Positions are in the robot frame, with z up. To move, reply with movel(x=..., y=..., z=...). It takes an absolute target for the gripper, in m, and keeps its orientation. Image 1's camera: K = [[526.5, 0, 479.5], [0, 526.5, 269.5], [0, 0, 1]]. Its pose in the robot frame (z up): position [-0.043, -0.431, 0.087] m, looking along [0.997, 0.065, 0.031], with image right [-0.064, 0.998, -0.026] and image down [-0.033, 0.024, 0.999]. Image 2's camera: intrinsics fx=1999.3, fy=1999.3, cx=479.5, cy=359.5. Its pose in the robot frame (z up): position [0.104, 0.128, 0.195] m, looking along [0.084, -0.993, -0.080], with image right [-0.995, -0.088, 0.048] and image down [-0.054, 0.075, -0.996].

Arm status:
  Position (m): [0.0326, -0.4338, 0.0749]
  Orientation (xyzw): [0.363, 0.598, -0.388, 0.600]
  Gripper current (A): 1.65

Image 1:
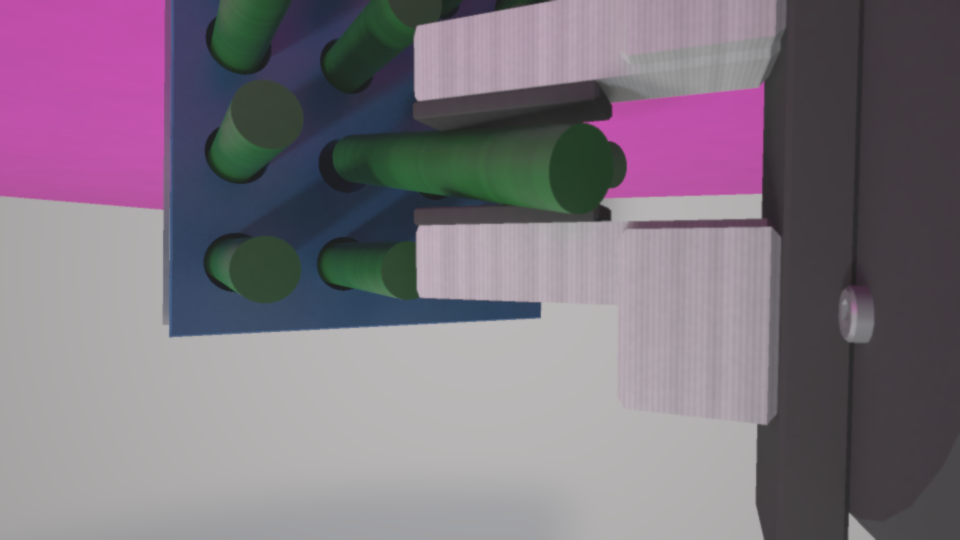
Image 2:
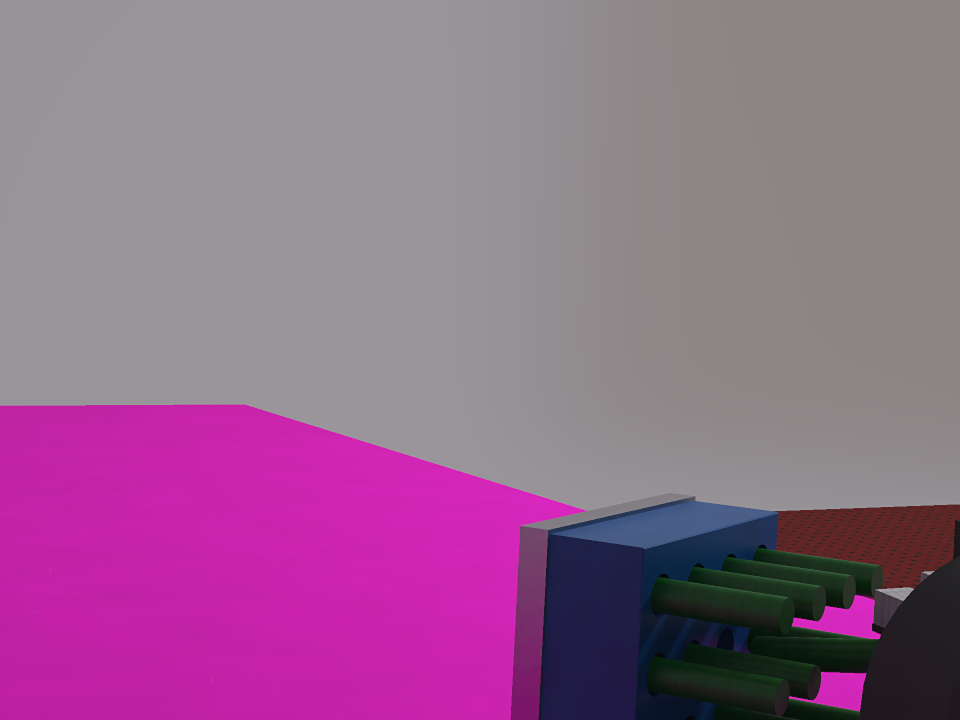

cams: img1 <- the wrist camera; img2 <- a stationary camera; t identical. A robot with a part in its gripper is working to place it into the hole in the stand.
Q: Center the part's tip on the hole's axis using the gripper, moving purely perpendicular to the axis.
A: movel(x=0.0330, y=-0.4330, z=0.0749)
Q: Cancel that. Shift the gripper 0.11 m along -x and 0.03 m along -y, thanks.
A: movel(x=-0.0774, y=-0.4638, z=0.0749)
